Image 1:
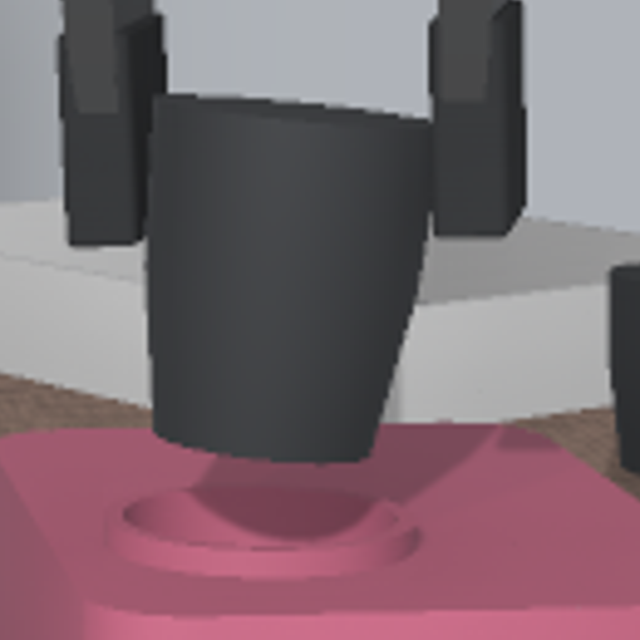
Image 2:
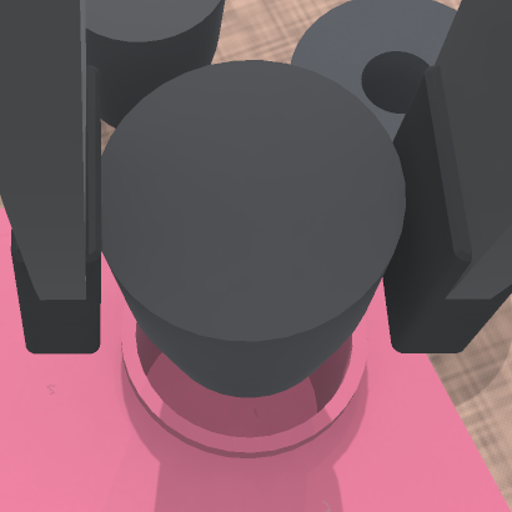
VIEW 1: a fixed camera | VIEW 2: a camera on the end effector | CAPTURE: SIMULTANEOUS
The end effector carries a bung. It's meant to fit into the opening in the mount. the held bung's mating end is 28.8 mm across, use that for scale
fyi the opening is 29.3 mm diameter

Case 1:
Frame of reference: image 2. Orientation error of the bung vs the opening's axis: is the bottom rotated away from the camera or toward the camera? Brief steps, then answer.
Bottom at [247, 310]
30 mm back along its center line: [246, 214]
If it were straight, that would be at [269, 201]
The difference has a component of 16.8 px toward the camera
At about 8.61 px/mm, that's 16.8 / 8.61 = 2.0 mm
Its top leans asin(2.0 / 30) = 4° that way, so its bottom points away from the camera
So: Away

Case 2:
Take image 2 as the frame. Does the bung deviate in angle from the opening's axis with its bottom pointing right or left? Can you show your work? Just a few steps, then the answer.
Bottom at [247, 310]
30 mm back along its center line: [246, 214]
If it were straight, that would be at [269, 201]
The difference has a component of 20.0 px left
At about 9.79 px/mm, that's 20.0 / 9.79 = 2.0 mm
Its top leans asin(2.0 / 30) = 4° that way, so its bottom points right
So: Right
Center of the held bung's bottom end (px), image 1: [261, 442]
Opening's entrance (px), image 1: [259, 515]
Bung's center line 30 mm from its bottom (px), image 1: [294, 159]
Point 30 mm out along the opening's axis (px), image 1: [266, 235]
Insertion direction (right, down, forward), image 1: [0.00, 0.97, 0.25]
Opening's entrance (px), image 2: [243, 332]
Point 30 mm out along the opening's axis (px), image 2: [263, 235]
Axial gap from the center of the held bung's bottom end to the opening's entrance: 7.9 mm
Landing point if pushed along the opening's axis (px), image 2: [242, 332]
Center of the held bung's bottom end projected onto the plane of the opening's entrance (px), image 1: [260, 515]

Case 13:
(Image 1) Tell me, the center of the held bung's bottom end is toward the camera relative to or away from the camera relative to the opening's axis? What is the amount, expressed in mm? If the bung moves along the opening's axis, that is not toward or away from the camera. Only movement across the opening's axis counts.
0.0 mm

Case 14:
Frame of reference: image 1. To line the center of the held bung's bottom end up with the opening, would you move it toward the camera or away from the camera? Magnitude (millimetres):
0.0 mm

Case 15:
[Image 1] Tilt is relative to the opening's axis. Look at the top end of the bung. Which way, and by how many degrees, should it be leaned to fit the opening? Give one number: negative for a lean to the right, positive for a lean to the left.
+5°
